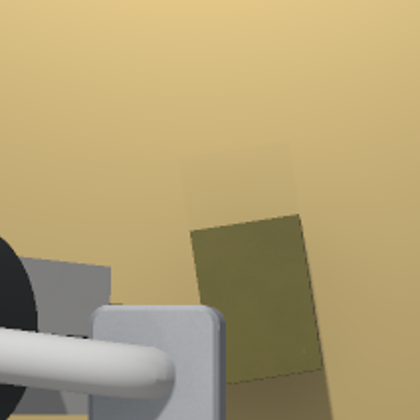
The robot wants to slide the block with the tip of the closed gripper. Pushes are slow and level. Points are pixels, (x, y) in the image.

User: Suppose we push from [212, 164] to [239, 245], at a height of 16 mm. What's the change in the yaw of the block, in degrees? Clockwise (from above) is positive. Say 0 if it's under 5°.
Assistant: 0
